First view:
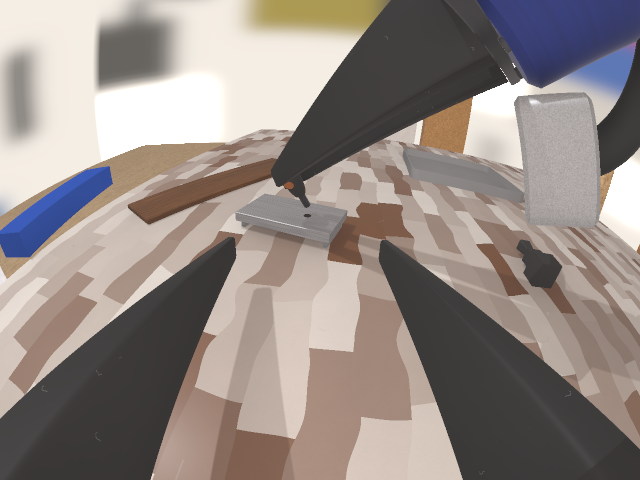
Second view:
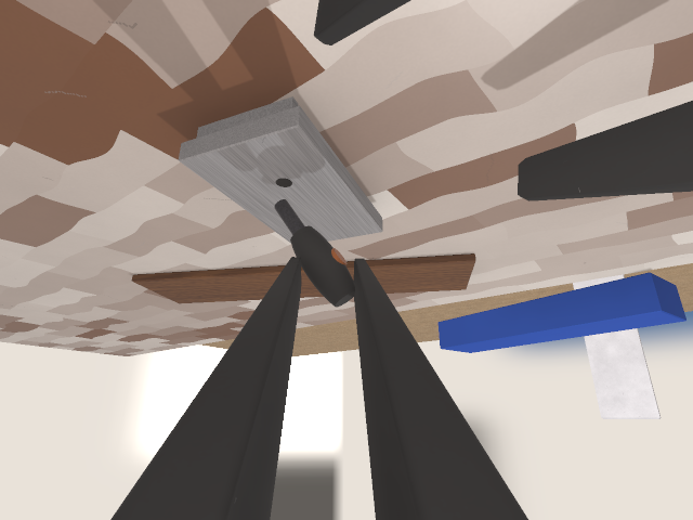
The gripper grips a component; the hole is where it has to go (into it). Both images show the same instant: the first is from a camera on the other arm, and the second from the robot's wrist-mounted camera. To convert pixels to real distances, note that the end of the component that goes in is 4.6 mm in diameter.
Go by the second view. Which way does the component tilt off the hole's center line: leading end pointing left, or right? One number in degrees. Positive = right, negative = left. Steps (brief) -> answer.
Leading end at (280, 204)
30 mm back along its center line: (333, 280)
If it were straight, that would be at (274, 297)
The difference has a component of 57.9 px right
At about 3.51 px/mm, that's 57.9 / 3.51 = 16.5 mm
Its back end leans asin(16.5 / 30) = 33° that way, so its leading end points left
Answer: -33
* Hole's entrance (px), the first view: (307, 215)
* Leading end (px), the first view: (307, 205)
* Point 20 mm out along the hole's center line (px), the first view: (308, 187)
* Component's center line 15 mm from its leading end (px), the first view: (298, 190)
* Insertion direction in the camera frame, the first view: [-0.06, 0.86, 0.51]
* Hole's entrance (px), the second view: (284, 182)
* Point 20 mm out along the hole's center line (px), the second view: (280, 241)
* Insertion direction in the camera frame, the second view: [0.00, -0.93, 0.36]
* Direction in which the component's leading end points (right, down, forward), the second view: [-0.56, -0.77, 0.30]
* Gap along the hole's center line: 6.7 mm
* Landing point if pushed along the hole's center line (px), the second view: (281, 185)
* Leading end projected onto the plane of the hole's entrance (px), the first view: (306, 214)
